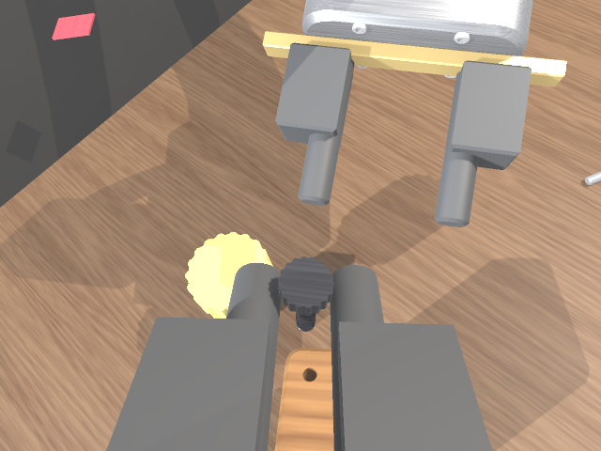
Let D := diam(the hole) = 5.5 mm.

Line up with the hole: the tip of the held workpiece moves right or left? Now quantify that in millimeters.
Left, 4.3 mm
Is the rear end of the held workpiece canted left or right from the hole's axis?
Right
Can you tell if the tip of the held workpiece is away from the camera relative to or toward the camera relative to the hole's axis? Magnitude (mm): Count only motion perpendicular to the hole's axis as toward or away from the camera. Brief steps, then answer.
Leading end at (305, 322), hole at (309, 374)
Gap along the axis ≈ 70.7 mm
Pushed straight in, it lands at (331, 401)
Its miss has a component of 33.3 px toward the camera
Scale that way ≈ 2.64 px/mm
Offset = 33.3 / 2.64 = 12.6 mm
Answer: Toward, 12.6 mm
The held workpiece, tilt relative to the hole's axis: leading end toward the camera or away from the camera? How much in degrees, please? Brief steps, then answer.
Leading end at (305, 322)
20 mm back along its center line: (305, 293)
If it were straight, that would be at (293, 286)
The difference has a component of 10.3 px toward the camera
At about 3.91 px/mm, that's 10.3 / 3.91 = 2.6 mm
Its rear end leans asin(2.6 / 20) = 7° that way, so its leading end points away from the camera
Answer: Away, 7°
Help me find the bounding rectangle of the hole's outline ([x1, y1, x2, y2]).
[302, 367, 316, 381]
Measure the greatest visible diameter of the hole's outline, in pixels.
14 px
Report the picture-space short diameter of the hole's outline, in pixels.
14 px
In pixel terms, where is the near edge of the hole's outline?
(312, 381)
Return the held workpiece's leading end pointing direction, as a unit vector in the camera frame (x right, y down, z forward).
[0.01, 0.50, 0.87]
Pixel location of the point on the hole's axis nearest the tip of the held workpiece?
(276, 288)
